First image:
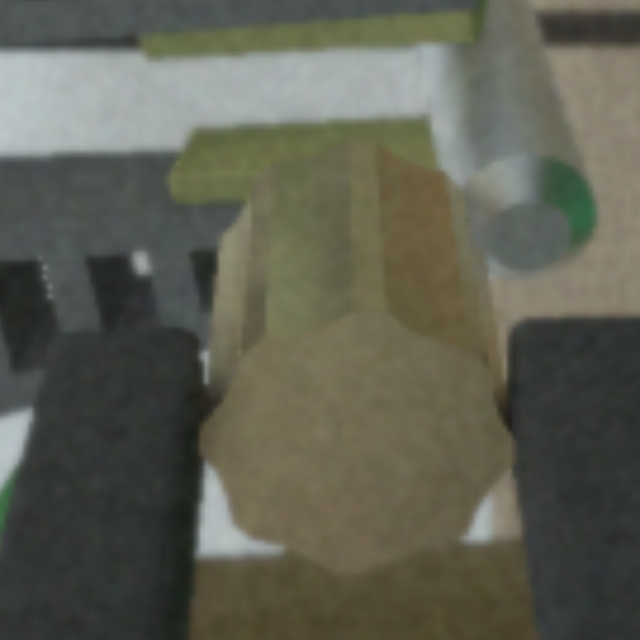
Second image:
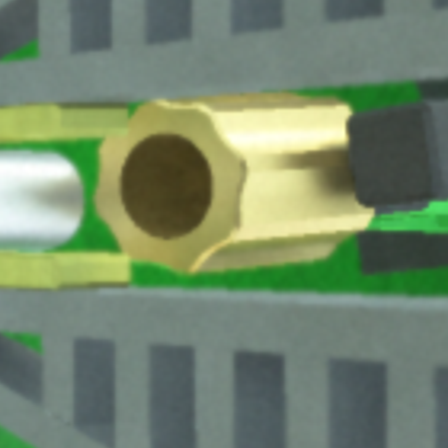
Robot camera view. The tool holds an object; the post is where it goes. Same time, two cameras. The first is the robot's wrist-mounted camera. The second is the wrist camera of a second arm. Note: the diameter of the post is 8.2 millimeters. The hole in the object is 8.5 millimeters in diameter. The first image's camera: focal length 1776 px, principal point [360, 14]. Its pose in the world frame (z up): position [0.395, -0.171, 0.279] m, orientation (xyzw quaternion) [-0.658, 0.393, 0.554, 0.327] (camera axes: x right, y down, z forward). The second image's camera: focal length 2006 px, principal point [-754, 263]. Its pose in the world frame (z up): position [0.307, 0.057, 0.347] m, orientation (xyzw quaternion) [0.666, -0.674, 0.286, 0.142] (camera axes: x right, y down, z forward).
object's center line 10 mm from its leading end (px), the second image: [246, 179]
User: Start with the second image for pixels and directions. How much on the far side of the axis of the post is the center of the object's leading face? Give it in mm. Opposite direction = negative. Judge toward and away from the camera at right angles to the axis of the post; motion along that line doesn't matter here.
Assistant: -9.6
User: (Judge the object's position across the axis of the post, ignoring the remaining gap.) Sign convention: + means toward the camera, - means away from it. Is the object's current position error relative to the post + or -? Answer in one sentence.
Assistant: The error is +.
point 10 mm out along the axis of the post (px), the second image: [133, 202]
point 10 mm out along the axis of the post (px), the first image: [558, 348]
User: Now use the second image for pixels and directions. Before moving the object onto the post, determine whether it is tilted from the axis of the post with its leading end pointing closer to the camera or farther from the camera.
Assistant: farther
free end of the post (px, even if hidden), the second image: [55, 201]
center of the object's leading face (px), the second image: [165, 186]
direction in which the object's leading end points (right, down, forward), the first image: [-0.02, -0.39, 0.92]
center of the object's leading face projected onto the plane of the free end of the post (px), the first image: [351, 246]
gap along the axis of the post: 0.8 mm
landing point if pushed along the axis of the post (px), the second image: [158, 185]
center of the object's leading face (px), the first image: [352, 255]
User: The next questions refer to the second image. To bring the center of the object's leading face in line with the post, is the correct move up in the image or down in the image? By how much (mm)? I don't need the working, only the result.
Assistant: 1.4 mm down
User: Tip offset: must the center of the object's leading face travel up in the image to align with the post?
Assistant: no
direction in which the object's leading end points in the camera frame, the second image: [-0.88, 0.07, -0.47]
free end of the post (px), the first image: [528, 236]
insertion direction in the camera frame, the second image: [-0.87, 0.01, -0.50]
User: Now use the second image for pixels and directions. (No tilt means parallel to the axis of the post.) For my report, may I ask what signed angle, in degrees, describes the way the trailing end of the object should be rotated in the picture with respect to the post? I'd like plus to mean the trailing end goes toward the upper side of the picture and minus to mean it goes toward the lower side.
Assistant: -4°
